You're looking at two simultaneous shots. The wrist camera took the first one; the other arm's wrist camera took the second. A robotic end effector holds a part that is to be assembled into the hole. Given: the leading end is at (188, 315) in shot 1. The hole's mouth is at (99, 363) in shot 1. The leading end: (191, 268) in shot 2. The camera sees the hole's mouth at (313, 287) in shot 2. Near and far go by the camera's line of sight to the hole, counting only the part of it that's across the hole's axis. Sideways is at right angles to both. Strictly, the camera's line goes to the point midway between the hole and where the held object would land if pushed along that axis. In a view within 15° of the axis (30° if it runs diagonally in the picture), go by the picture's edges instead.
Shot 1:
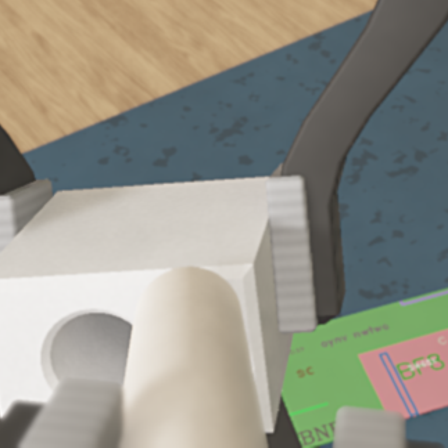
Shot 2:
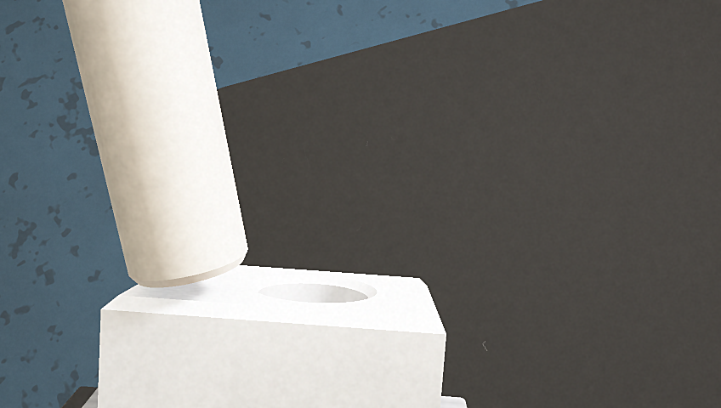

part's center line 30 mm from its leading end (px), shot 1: (190, 407)
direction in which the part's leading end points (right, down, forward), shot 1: [-0.15, -0.12, 0.98]
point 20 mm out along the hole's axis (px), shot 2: (324, 126)
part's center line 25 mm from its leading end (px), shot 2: (142, 42)
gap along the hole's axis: 2.8 mm
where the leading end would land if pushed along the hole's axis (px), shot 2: (190, 292)
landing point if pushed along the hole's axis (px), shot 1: (192, 305)
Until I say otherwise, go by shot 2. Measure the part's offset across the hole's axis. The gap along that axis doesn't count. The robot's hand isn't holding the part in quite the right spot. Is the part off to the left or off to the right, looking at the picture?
It's off to the left.
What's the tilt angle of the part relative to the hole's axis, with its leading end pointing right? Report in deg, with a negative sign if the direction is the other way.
13
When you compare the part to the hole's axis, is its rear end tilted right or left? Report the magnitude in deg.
left, 13°
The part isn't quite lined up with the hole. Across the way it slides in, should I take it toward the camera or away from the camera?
away
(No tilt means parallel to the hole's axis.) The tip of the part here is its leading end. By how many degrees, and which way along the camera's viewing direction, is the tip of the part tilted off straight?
6° away from the camera
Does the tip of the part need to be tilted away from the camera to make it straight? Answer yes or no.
no
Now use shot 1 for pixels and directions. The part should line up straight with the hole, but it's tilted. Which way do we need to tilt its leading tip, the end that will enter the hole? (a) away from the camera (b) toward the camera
b
